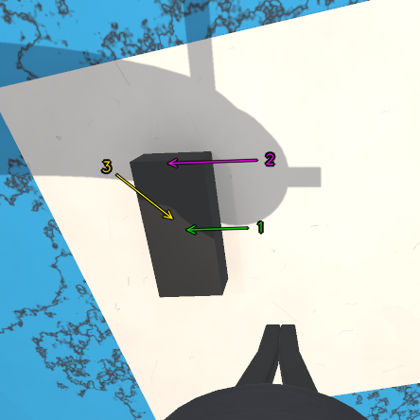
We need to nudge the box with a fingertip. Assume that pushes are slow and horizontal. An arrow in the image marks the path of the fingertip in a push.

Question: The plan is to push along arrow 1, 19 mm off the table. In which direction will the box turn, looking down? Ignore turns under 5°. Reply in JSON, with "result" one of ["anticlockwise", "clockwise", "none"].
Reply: {"result": "none"}
